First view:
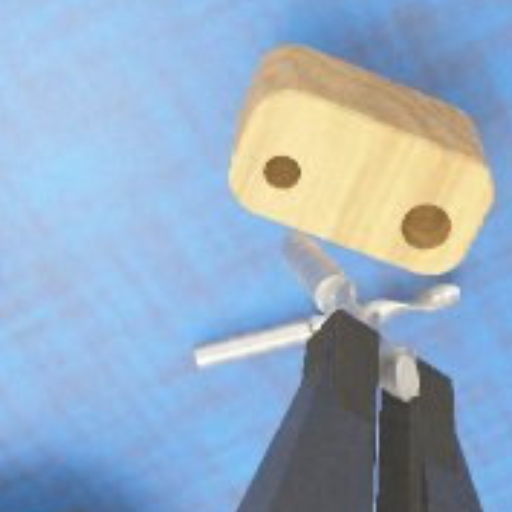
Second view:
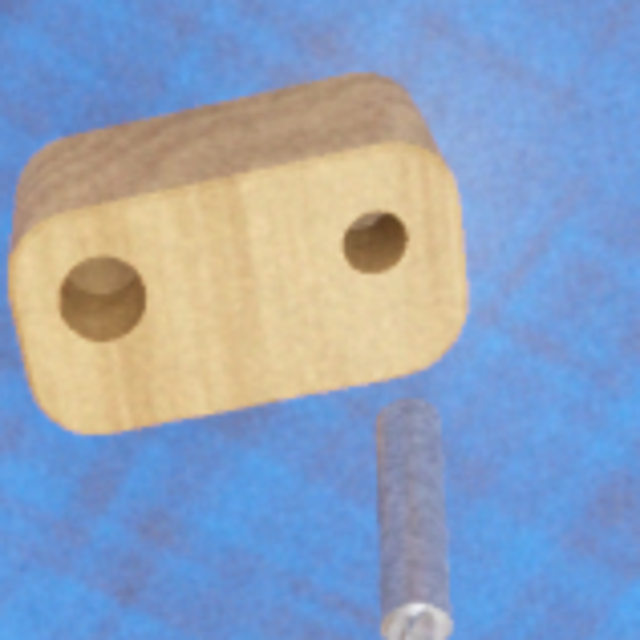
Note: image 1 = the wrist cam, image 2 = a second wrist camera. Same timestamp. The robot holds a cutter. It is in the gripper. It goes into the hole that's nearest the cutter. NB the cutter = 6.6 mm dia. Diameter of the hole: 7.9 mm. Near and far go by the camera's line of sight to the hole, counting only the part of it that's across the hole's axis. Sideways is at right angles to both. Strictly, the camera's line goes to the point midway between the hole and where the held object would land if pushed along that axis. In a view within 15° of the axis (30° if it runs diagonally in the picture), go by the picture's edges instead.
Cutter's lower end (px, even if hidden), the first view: (296, 249)
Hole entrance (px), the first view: (282, 172)
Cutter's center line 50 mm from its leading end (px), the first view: (368, 333)
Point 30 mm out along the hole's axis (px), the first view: (278, 233)
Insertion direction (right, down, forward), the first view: [-0.06, -0.48, 0.88]
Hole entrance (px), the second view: (375, 242)
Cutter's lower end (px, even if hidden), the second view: (407, 418)
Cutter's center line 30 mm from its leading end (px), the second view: (415, 624)
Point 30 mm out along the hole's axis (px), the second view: (408, 334)
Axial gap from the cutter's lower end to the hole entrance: 42.6 mm
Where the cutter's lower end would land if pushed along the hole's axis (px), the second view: (360, 277)
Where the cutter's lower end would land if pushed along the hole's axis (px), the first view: (298, 160)

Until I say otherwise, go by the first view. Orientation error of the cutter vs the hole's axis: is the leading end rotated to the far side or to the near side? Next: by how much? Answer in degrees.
Far side, 12°

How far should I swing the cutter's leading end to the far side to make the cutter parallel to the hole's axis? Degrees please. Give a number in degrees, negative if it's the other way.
-12

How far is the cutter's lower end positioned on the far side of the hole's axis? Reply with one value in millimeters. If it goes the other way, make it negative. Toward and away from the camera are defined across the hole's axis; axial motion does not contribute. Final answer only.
-3.0

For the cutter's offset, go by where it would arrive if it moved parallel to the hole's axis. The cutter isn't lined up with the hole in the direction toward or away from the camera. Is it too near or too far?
Too near

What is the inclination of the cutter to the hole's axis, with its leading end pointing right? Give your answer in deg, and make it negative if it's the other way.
-12

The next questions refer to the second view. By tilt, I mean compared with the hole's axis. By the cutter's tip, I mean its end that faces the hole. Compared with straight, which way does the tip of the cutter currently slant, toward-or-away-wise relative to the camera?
Toward the camera

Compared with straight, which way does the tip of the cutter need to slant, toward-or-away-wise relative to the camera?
Away from the camera
